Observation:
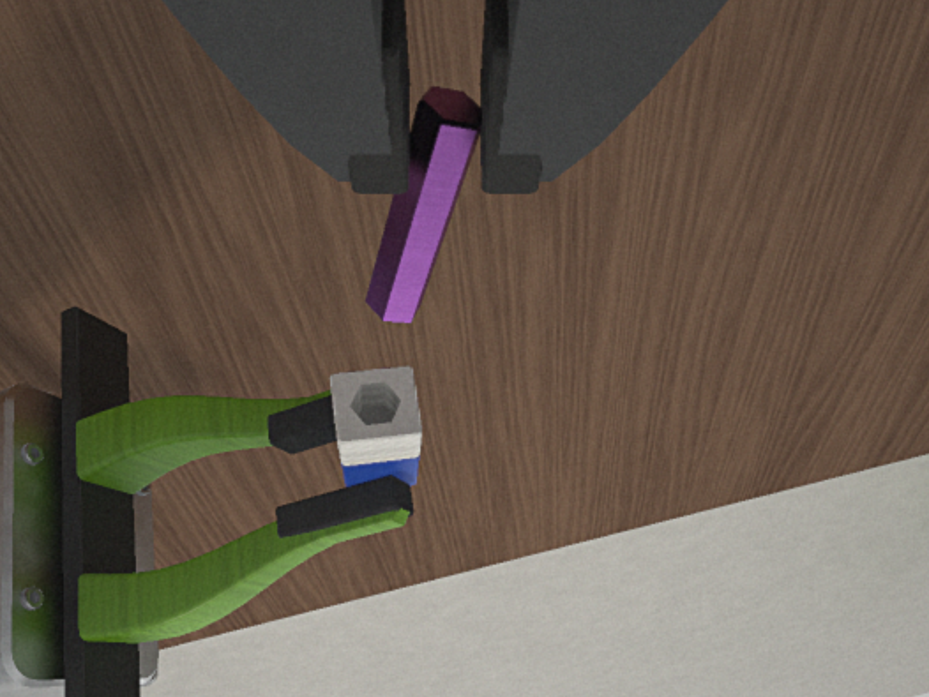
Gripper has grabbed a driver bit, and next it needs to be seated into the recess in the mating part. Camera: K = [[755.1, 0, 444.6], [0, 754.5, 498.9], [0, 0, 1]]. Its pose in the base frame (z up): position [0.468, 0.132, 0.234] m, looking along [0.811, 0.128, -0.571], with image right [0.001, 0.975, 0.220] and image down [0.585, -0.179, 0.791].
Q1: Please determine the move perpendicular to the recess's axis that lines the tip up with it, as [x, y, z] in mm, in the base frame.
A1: [1.9, -4.0, 5.3]
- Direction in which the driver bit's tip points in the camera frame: [-0.28, 0.53, 0.80]

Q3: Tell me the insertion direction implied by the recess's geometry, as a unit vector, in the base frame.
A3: [0.94, 0.00, -0.33]
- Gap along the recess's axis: 22.4 mm
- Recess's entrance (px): [375, 403]
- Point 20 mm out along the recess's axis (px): [373, 349]
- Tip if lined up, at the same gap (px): [373, 342]

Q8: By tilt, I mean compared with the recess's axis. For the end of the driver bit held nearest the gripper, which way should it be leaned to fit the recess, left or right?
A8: left

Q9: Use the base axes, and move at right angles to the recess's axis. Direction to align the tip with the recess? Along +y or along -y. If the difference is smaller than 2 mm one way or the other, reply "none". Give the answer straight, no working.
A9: -y

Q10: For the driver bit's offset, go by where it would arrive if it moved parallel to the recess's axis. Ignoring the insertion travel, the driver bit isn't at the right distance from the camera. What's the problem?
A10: It's too far from the camera.
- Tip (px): [392, 306]
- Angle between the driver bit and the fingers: 27 degrees

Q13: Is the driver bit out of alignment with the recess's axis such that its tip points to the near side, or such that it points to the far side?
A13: Near side

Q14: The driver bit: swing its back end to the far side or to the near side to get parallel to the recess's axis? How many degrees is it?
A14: Near side, 16 degrees

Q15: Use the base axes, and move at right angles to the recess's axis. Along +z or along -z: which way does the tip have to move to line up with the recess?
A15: +z
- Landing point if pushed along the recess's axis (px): [391, 371]
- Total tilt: 20 degrees
